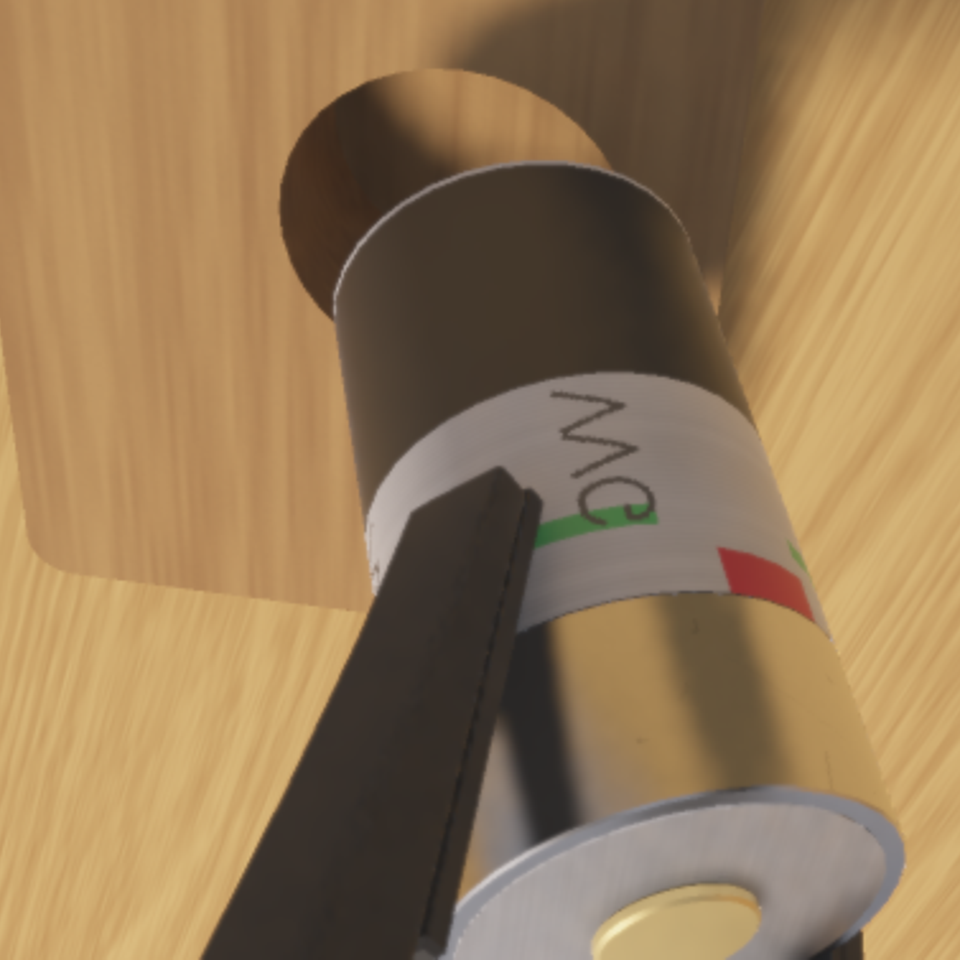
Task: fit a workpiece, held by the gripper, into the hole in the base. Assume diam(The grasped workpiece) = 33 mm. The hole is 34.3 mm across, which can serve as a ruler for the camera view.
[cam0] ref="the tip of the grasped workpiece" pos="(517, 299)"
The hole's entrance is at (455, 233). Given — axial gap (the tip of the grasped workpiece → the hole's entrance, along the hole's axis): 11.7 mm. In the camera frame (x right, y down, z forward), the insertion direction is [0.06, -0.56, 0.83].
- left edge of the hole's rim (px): (282, 176)
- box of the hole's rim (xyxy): [280, 69, 631, 379]
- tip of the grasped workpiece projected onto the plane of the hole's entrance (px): (535, 235)
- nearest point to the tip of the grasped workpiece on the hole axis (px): (432, 296)
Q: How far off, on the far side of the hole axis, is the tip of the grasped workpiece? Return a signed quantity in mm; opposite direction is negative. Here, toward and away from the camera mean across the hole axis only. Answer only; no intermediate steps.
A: -3
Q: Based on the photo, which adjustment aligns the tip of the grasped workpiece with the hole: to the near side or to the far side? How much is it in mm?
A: 3 mm to the far side
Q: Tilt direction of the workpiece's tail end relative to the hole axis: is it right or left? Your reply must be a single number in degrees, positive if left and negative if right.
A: -21
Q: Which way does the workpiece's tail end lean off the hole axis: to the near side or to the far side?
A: far side
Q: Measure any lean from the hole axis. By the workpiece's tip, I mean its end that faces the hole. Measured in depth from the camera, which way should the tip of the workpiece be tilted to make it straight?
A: Away from the camera
